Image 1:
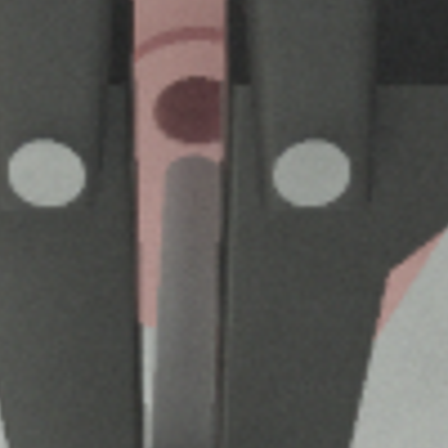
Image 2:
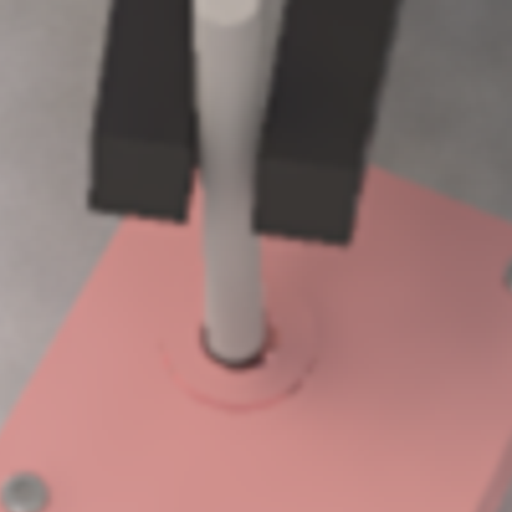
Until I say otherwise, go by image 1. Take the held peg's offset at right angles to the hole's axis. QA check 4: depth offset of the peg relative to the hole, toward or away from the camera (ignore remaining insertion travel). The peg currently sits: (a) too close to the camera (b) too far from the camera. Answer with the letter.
b
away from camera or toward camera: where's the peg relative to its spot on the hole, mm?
away from camera, 2.7 mm
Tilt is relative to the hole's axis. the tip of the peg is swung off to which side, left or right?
right
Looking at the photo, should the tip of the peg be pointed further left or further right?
It should be pointed further left.
